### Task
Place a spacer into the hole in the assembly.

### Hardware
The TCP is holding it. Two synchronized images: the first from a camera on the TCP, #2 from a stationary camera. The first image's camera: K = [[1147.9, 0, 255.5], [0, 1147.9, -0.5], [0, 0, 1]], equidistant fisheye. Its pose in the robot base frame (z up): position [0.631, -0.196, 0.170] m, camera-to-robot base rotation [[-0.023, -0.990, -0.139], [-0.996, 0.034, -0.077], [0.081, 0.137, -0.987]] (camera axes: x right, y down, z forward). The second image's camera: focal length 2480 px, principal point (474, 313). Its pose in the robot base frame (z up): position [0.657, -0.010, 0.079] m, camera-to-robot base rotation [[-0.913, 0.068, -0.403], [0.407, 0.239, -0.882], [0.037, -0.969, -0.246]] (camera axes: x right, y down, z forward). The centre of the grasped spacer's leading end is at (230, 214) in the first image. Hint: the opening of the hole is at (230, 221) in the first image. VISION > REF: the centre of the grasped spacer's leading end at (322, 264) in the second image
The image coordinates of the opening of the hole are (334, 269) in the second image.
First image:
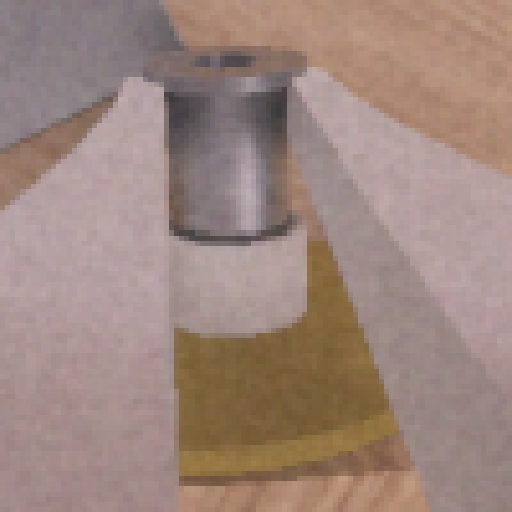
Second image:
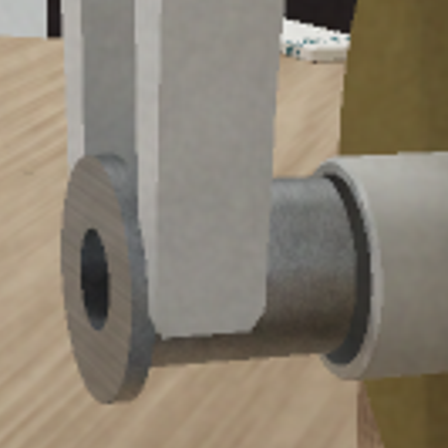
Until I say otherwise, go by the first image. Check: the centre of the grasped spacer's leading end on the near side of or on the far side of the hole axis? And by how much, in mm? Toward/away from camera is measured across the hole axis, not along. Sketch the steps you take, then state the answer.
The first image: leading end at (230, 214), hole at (230, 221)
The second image: leading end at (322, 264), hole at (334, 269)
Let g be the gap along the axis, d the offset away from the first image's camera, and s the offset to the right in the first image
s ≈ 0.0 mm
In the first image it looks 0.9 mm out along the axis: 0.95 g + 0.33 d = 0.9
In the second image it looks -0.5 mm across the axis (down is positive): 0.96 d - 0.29 s = -0.5
Solving: g = 1.1 mm, d = -0.5 mm
So: 0.5 mm to the near side
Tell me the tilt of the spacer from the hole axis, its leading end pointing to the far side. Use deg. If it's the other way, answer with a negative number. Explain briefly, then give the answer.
If it were straight, the spacer would be seen about 71° from end-on
It's seen about 71° from end-on
Its rear end leans 71 - 71 = 0°
So: 0
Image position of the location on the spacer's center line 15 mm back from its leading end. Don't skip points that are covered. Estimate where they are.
(226, 100)
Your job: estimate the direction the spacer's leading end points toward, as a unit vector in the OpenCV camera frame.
[0.03, 0.99, 0.14]
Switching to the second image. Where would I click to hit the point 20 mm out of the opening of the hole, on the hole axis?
(108, 284)
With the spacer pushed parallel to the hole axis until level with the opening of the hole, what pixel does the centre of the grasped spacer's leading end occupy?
(334, 263)
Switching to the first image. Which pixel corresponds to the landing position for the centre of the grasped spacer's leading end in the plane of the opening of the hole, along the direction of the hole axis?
(231, 222)
